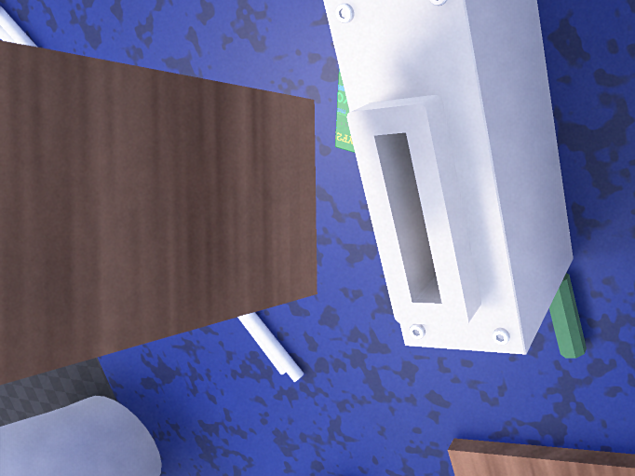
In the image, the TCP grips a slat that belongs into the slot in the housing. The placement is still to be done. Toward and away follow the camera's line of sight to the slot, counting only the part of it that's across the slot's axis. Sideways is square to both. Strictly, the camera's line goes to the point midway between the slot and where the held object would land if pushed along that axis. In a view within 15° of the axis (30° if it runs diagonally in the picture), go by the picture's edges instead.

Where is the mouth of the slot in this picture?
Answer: x=409, y=222
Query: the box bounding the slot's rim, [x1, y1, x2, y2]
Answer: [373, 132, 442, 303]
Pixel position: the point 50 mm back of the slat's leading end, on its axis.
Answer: x=85, y=207
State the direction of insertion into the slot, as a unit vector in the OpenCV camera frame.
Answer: [0.39, -0.34, 0.86]
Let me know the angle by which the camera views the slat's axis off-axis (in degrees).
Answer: 37.0 degrees
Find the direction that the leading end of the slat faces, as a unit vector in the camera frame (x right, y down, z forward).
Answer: [0.41, -0.01, 0.91]
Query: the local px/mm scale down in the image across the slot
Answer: 4.3
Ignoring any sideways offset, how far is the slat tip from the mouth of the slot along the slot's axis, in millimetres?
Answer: 17.1 mm
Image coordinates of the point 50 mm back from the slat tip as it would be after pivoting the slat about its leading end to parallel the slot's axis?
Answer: x=102, y=319
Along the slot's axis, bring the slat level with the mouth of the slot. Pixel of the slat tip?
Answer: x=345, y=171
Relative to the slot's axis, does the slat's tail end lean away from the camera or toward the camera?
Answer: toward
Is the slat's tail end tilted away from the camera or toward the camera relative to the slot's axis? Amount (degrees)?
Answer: toward, 10.7 degrees
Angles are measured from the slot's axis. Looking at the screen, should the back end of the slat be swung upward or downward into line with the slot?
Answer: downward
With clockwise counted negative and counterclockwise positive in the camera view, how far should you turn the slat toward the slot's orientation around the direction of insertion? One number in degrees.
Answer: +2.3°
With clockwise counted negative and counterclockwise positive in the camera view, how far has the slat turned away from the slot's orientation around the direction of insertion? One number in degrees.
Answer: -2.3°
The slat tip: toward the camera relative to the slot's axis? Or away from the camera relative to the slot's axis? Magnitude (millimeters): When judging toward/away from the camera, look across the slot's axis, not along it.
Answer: away, 6.1 mm
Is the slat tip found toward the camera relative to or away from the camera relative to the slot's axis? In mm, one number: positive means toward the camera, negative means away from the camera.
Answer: -6.1
